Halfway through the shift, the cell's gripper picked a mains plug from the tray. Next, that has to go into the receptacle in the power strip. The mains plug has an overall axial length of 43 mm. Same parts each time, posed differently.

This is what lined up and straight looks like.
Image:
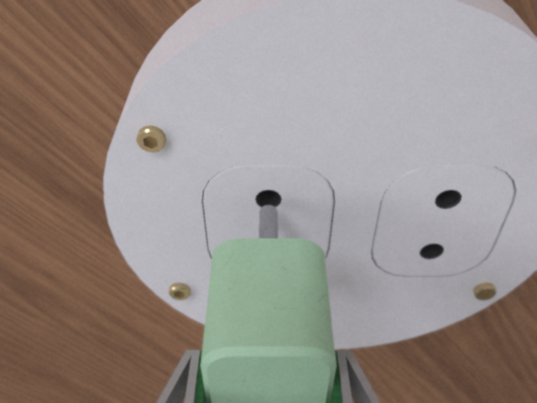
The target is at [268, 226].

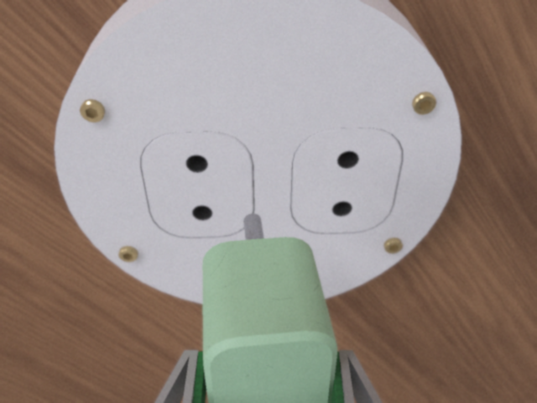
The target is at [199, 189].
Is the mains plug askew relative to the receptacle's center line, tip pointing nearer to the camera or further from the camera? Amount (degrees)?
4 degrees further

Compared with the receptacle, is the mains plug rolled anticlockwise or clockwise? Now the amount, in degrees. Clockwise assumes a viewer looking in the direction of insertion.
0 degrees

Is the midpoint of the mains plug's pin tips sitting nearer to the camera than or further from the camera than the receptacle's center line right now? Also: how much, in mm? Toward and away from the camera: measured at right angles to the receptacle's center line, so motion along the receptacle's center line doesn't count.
4.6 mm nearer

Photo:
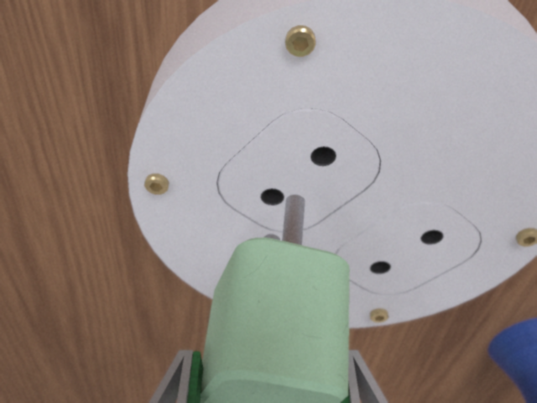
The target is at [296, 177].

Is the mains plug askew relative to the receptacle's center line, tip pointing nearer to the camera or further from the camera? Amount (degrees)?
11 degrees nearer

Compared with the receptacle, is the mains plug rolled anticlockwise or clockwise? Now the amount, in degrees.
25 degrees anticlockwise

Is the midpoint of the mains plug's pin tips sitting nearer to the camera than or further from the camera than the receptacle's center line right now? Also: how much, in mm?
1.1 mm further

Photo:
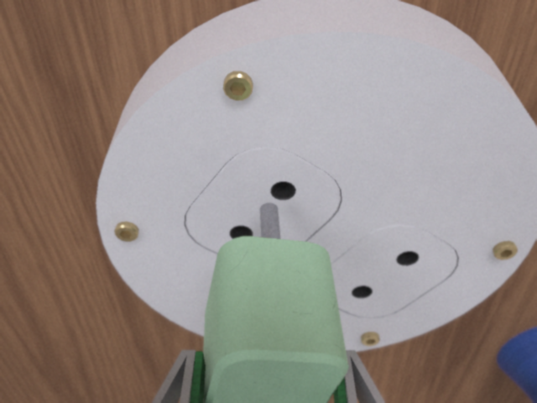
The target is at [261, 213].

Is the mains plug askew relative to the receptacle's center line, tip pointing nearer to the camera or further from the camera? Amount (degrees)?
2 degrees nearer

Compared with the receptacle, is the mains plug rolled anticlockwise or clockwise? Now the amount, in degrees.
24 degrees anticlockwise

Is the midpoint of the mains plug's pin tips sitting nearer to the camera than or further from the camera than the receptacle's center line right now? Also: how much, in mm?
0.0 mm
